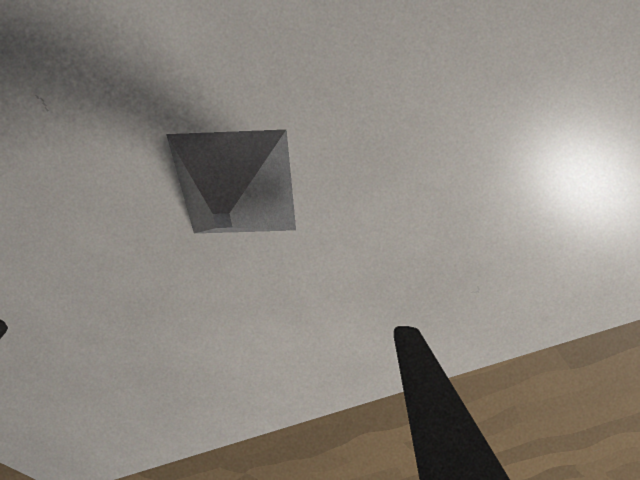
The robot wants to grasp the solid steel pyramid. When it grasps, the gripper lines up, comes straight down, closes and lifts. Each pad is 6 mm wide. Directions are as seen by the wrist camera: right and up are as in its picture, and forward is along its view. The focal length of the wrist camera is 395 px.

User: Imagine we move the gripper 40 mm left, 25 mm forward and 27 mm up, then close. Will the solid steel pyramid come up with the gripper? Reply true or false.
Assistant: false

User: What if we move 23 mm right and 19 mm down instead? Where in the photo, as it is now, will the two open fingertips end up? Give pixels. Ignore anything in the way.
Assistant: (90, 395) and (477, 402)

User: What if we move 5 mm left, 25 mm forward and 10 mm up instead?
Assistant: (51, 276) and (364, 282)

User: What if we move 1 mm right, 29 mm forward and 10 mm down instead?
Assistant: (77, 336) and (380, 341)
